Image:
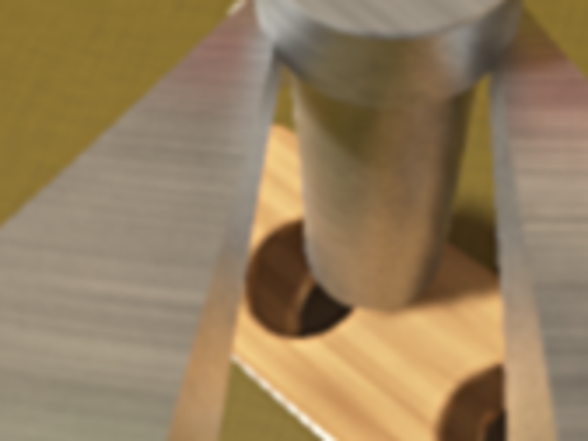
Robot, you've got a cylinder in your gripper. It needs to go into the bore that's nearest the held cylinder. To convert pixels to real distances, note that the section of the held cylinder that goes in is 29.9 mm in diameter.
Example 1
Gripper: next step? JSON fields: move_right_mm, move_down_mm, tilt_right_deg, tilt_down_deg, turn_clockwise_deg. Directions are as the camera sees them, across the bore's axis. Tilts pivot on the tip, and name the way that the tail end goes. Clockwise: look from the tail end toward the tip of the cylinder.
{"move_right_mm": -19.2, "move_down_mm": 2.8, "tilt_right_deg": -21, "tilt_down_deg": -1, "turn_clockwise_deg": 0}
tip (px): (375, 247)
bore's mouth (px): (303, 275)
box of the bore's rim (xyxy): [243, 215, 366, 338]
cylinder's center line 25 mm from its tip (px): (377, 205)
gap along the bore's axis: 5 mm
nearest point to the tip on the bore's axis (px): (293, 268)
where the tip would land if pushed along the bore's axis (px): (383, 255)
